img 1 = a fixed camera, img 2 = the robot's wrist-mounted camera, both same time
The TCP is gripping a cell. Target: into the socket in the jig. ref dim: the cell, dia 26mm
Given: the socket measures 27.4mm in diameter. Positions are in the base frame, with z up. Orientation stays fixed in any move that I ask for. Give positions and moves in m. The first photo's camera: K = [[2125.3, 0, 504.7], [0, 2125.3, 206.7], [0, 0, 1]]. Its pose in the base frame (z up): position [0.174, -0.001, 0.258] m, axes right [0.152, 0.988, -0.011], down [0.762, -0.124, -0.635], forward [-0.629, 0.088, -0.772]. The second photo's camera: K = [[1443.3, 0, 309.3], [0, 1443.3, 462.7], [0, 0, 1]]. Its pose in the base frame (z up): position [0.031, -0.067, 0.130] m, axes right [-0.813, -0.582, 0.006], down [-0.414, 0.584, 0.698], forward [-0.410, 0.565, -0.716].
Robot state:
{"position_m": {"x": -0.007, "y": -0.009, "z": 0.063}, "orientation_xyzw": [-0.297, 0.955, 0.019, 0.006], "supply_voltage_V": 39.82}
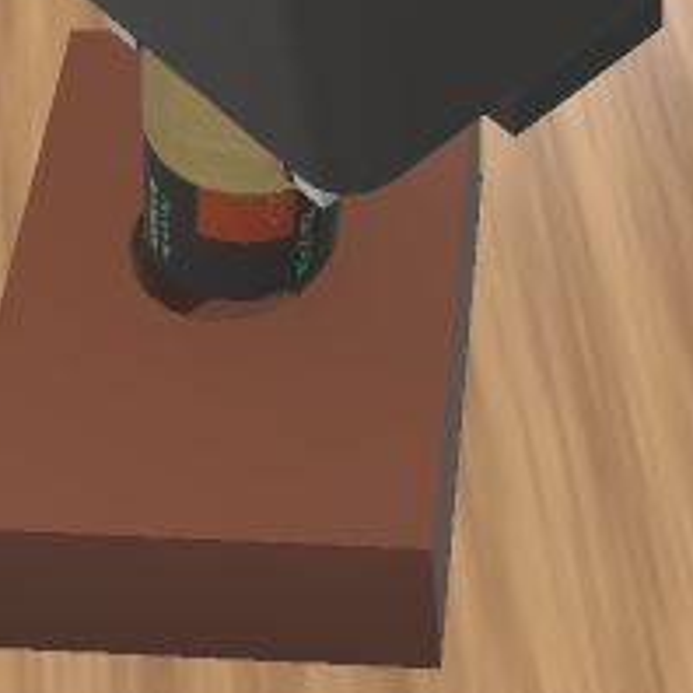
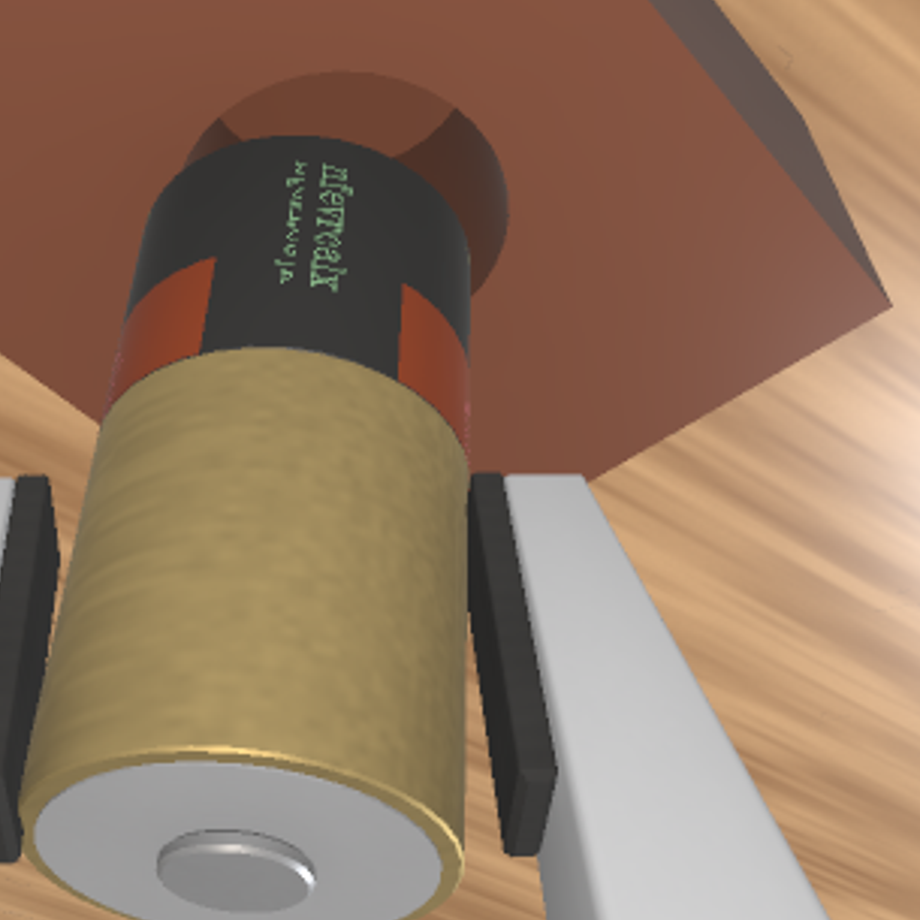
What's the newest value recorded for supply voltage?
39.82 V
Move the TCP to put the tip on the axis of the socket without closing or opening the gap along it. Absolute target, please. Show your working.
Now at {"x": -0.007, "y": -0.009, "z": 0.063}
Move by {"x": -0.002, "y": -0.002, "z": 0.000}
x: -0.007 - 0.002 = -0.009
y: -0.009 - 0.002 = -0.011
z: 0.063 + 0.000 = 0.063
=> {"x": -0.009, "y": -0.011, "z": 0.063}
